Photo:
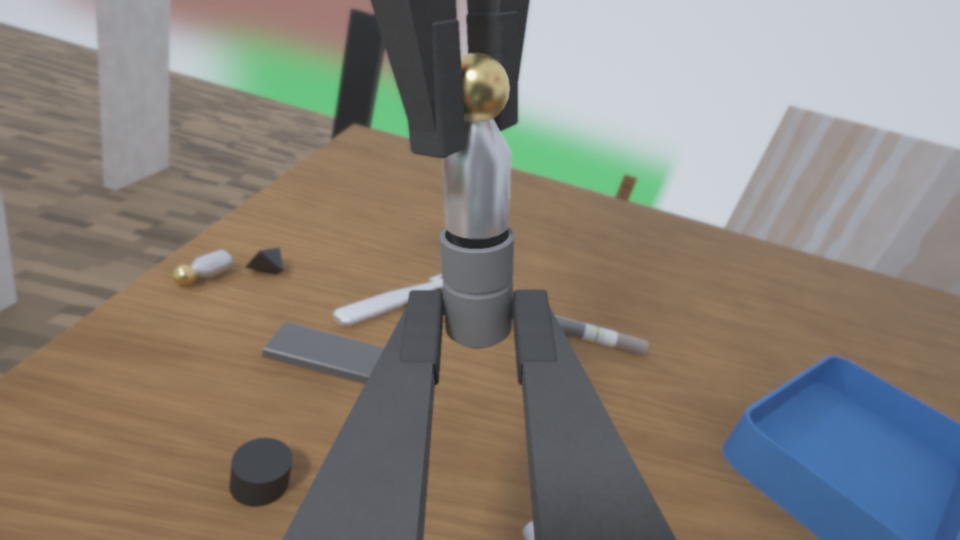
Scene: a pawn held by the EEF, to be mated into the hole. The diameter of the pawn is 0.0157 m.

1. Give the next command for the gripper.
It's lined up and straight, so slide it straight in.
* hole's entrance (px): (477, 233)
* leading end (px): (476, 225)
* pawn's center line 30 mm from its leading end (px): (476, 99)
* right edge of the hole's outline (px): (509, 233)
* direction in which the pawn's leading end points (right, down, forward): [0.00, 0.85, 0.52]
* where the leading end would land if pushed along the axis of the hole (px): (477, 233)
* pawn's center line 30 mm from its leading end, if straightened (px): (474, 99)
